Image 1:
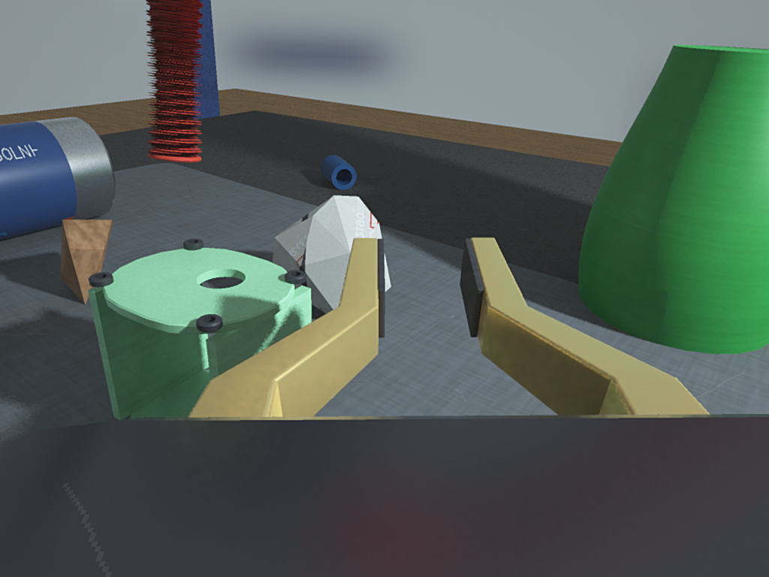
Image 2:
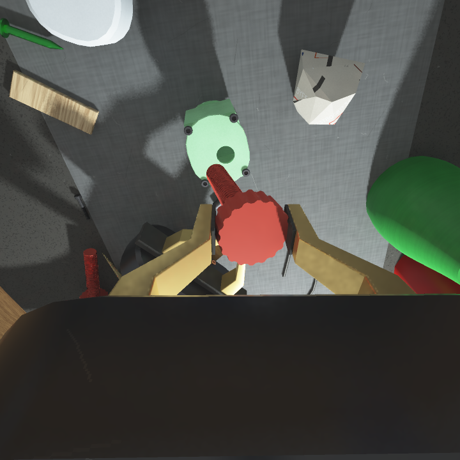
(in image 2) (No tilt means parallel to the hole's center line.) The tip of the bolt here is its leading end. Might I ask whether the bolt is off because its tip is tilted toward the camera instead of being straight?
No
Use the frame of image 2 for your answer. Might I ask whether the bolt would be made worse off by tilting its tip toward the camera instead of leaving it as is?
No
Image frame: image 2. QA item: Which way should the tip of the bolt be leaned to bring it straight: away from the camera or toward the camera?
The tip should be leaned 3° toward the camera.
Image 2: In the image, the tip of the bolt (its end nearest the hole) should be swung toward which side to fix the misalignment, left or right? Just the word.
right
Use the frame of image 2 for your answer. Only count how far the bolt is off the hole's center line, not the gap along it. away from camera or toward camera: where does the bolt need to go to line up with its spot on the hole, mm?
away from camera, 2.1 mm
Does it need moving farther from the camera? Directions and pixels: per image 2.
Yes.
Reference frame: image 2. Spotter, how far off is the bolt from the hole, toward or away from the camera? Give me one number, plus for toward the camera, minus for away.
+2.1 mm
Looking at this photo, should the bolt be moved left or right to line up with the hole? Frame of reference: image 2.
It should be moved right.
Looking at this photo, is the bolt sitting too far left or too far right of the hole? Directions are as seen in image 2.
It's sitting too far left.
